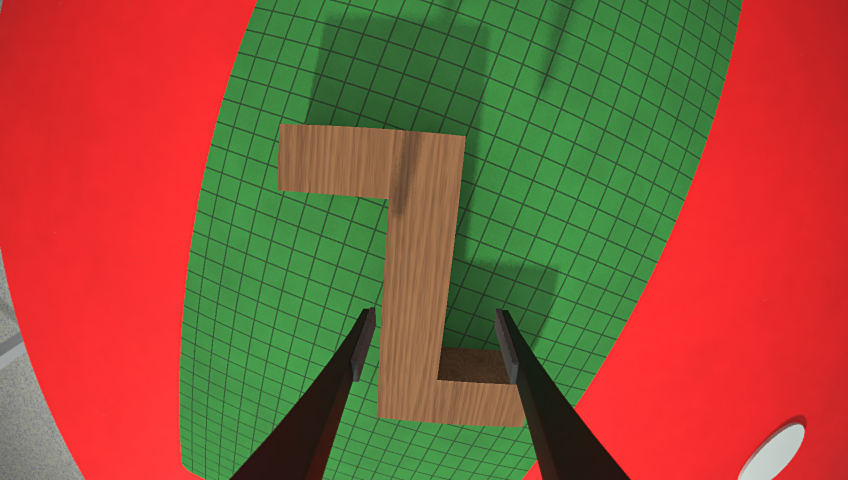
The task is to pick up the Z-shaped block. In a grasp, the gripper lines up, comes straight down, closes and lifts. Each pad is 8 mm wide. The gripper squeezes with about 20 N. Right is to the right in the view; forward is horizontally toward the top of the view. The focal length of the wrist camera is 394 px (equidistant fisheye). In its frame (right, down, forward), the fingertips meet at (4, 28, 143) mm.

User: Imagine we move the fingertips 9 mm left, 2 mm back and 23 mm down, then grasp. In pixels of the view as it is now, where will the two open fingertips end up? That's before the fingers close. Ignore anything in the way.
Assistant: (363, 296) and (466, 298)

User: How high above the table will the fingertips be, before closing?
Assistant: 30 mm

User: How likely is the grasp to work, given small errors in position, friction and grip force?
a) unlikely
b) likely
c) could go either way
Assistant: c

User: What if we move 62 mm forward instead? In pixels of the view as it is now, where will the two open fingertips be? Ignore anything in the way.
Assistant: (370, 145) and (503, 146)
